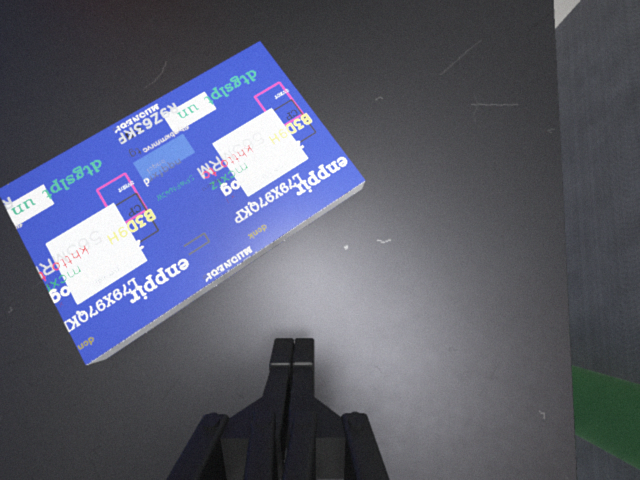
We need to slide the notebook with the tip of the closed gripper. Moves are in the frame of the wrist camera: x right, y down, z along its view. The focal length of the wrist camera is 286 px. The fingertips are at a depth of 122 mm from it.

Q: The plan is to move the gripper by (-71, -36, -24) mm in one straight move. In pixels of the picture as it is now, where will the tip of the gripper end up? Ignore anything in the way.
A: (81, 280)

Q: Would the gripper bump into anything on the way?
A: No.
